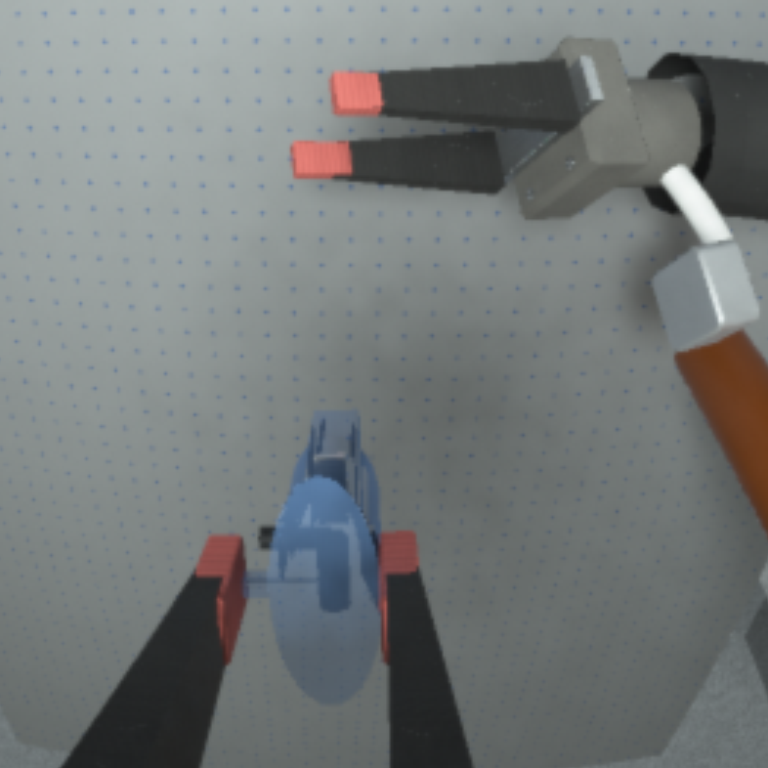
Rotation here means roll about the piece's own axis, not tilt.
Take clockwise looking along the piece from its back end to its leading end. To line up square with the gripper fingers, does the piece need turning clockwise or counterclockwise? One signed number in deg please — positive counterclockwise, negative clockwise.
1

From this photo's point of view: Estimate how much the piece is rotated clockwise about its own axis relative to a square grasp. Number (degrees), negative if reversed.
1
